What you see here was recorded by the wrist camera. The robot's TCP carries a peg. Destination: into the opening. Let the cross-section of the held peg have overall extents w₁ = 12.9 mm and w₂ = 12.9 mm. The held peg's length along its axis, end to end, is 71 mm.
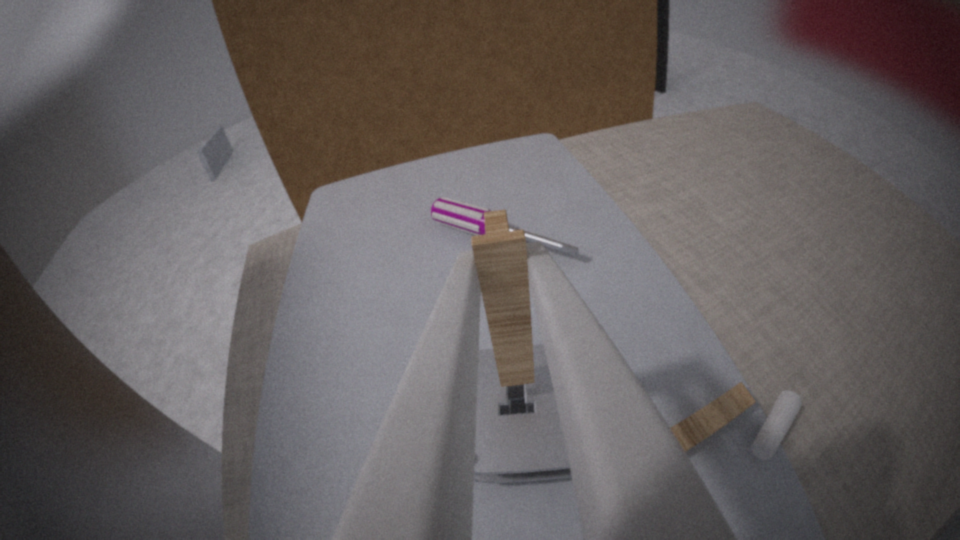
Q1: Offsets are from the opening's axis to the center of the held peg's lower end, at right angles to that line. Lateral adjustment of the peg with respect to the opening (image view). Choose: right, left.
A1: Left
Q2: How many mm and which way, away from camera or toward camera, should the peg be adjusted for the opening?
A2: 6.0 mm toward the camera.
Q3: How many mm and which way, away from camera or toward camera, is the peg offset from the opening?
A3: 6.0 mm away from the camera.
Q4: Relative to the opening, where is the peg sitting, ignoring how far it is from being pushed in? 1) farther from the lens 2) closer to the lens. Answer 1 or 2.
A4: 1
